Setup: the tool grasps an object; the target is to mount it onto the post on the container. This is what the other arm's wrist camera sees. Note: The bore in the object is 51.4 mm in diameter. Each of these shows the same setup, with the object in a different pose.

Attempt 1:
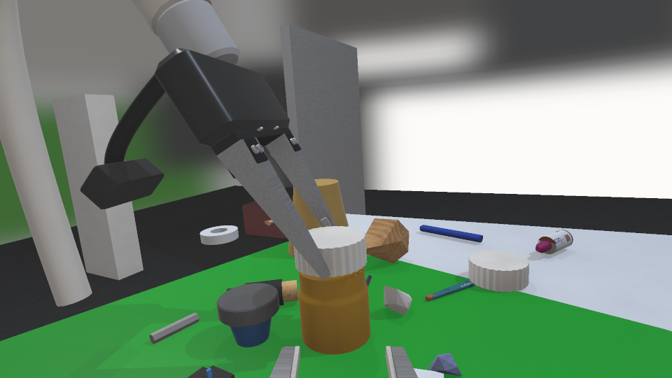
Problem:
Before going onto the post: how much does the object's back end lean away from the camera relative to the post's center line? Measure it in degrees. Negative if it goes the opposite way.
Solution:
0
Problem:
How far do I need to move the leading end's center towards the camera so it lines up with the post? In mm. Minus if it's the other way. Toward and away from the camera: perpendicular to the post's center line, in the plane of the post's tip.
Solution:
0
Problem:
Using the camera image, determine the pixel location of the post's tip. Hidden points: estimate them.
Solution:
(331, 265)
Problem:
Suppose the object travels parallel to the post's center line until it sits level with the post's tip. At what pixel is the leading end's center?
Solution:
(331, 265)

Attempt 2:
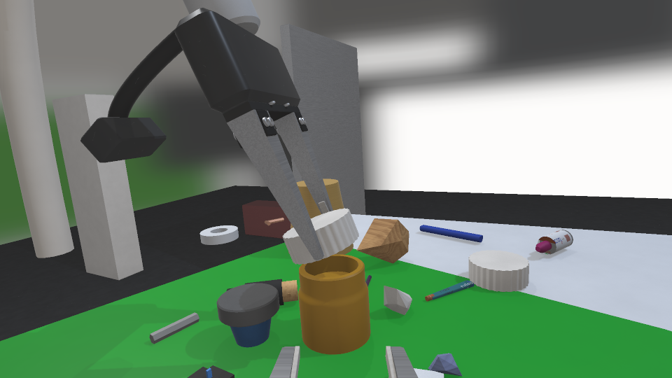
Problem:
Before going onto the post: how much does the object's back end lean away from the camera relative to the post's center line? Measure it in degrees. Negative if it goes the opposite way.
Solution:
4
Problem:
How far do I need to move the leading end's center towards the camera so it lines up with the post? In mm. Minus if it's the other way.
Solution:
3
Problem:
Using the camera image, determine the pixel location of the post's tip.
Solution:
(331, 265)
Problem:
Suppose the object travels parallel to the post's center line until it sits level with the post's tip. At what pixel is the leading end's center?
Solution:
(327, 264)

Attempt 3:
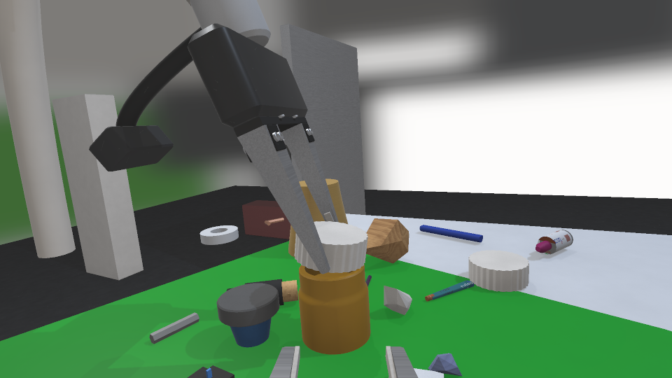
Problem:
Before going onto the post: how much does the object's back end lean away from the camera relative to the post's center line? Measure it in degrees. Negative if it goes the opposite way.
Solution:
-2
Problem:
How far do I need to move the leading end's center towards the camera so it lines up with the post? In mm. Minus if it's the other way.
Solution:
3
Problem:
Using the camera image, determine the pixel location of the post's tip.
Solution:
(331, 265)
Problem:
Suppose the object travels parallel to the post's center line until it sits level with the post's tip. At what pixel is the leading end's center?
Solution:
(330, 264)

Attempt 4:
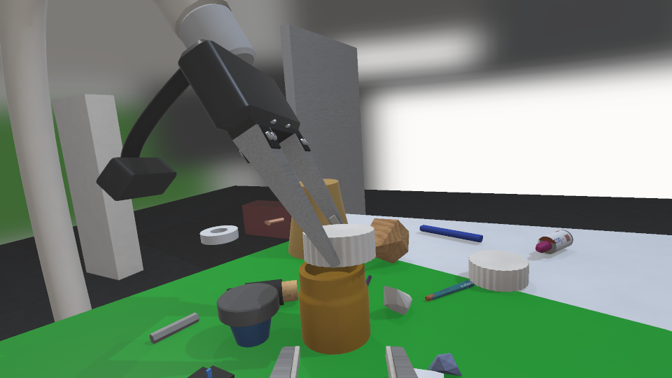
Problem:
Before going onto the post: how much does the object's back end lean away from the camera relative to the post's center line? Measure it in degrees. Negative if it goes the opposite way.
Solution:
6
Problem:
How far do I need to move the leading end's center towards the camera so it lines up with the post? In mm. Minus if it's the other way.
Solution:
0
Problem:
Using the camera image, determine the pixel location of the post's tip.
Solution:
(331, 265)
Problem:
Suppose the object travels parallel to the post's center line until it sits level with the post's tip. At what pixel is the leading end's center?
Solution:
(340, 264)
